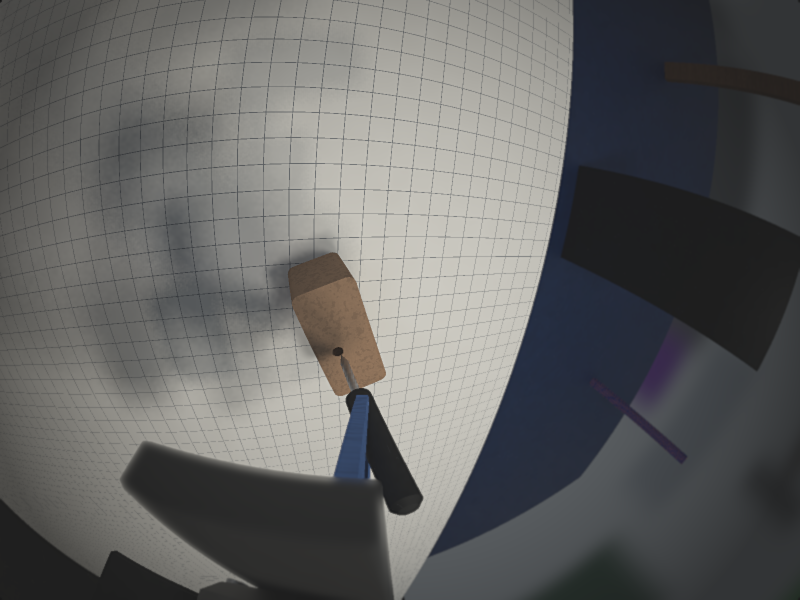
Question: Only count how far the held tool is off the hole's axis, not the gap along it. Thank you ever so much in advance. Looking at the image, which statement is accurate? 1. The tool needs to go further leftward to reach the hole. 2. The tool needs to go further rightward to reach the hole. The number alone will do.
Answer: 1

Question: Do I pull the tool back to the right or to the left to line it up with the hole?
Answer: left
